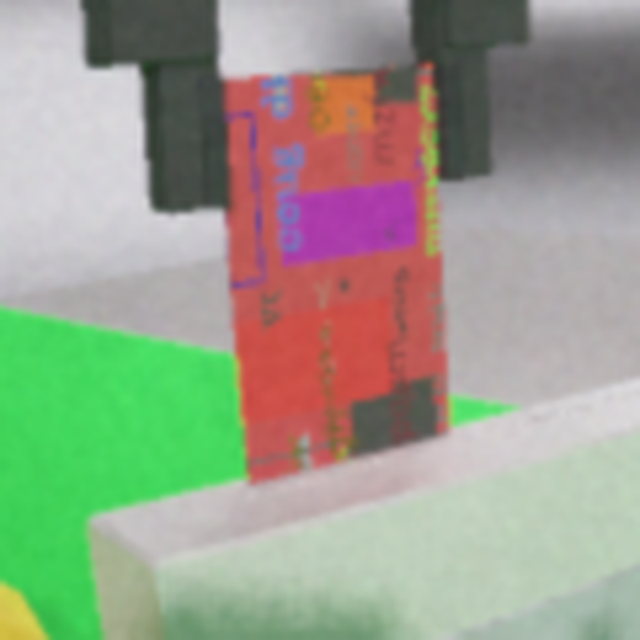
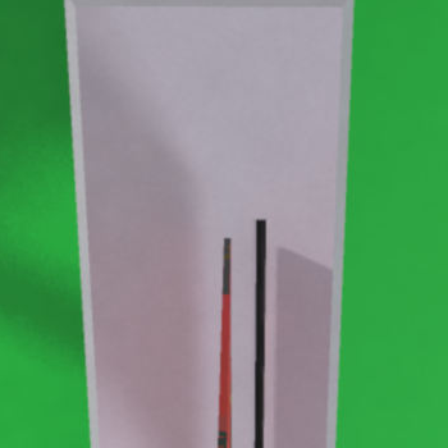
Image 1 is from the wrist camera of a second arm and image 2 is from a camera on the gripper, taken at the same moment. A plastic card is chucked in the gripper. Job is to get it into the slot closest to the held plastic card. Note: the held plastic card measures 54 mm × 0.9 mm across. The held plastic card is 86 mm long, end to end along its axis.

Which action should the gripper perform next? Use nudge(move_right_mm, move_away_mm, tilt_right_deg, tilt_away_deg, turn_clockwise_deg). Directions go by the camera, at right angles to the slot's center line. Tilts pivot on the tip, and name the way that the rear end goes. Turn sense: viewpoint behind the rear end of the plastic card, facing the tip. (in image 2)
nudge(4.4, -0.1, 0, 0, 0)
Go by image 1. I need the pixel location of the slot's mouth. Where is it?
(344, 469)
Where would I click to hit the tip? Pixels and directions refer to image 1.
(354, 458)
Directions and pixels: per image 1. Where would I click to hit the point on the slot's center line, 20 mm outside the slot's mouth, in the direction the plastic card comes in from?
(337, 384)
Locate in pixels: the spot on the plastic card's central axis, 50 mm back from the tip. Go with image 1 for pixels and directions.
(338, 237)
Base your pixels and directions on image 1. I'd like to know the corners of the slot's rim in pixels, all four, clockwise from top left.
(241, 494), (435, 444), (439, 445), (244, 495)
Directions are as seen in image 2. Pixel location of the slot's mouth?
(259, 388)
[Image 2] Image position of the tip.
(228, 405)
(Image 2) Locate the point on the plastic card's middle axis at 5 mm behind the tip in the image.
(227, 429)
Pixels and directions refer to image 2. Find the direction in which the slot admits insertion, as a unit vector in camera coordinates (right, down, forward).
[0.00, -0.38, 0.93]
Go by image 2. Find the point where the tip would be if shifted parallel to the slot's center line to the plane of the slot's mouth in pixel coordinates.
(228, 388)
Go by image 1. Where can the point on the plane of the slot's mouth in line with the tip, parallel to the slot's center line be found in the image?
(355, 473)
